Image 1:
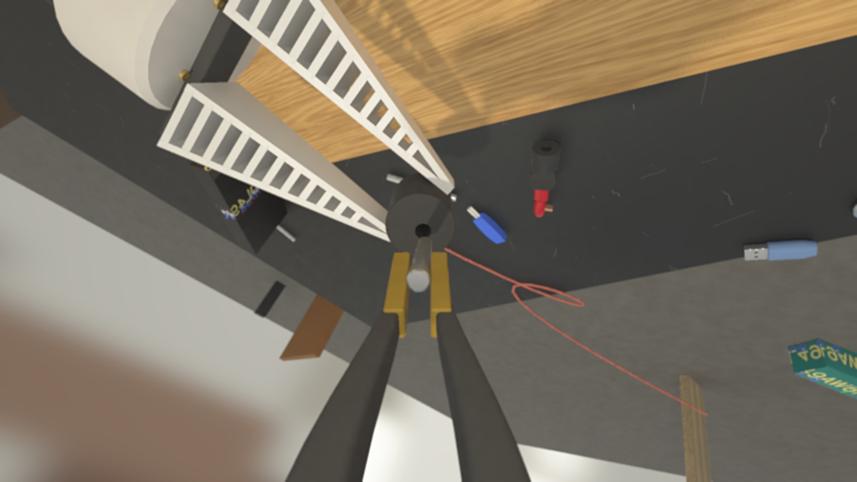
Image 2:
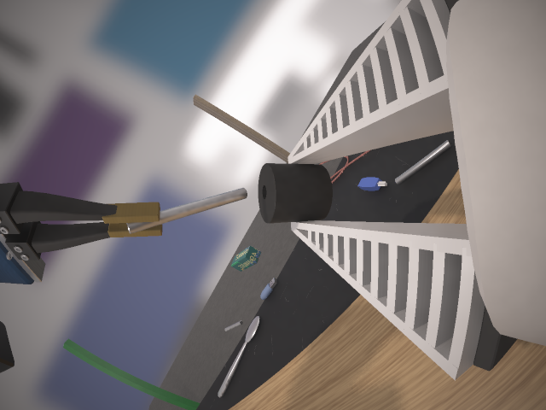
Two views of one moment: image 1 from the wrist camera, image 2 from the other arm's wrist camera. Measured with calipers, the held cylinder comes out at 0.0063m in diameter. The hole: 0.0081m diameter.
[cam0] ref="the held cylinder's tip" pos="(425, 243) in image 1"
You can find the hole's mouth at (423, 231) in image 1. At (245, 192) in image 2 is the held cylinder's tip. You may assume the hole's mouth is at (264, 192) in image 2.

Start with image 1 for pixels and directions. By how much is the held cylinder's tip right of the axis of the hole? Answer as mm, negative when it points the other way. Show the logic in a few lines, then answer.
Tip at (425, 243), hole at (423, 231)
Gap along the axis ≈ 10.8 mm
Pushed straight in, it lands at (425, 232)
Its miss has a component of 2.3 px right
Scale that way ≈ 2.11 px/mm
Offset = 2.3 / 2.11 = 1.1 mm
Answer: 1.1

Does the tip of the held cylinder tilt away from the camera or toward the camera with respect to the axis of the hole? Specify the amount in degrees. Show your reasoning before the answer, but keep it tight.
Tip at (425, 243)
50 mm back along its center line: (420, 268)
If it were straight, that would be at (422, 316)
The difference has a component of 42.8 px toward the camera
At about 2.62 px/mm, that's 42.8 / 2.62 = 16.3 mm
Its rear end leans asin(16.3 / 50) = 19° that way, so its tip points away from the camera
Answer: away, 19 degrees
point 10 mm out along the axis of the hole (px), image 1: (422, 240)
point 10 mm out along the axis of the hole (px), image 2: (246, 192)
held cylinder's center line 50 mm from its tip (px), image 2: (157, 218)
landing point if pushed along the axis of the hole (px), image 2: (263, 192)
